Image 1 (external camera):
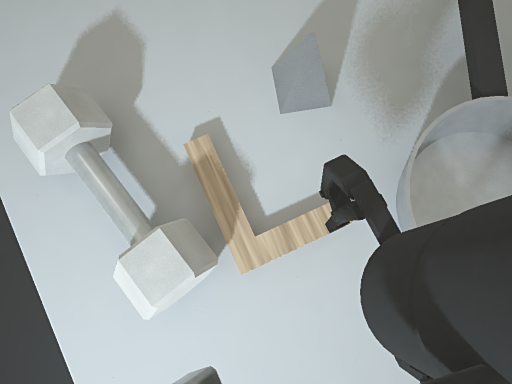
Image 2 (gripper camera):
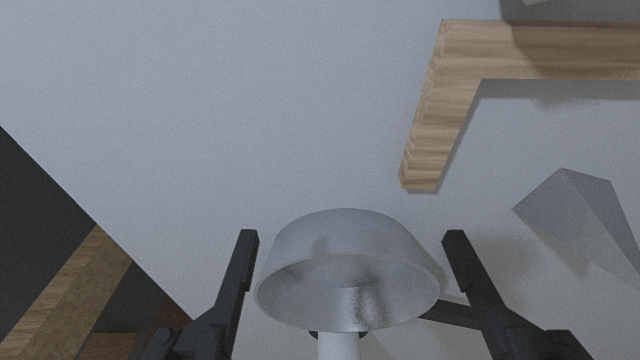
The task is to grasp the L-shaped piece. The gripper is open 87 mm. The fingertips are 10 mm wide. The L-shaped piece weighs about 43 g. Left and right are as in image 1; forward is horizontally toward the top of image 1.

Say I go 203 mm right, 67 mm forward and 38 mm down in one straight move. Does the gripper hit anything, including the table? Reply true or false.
true
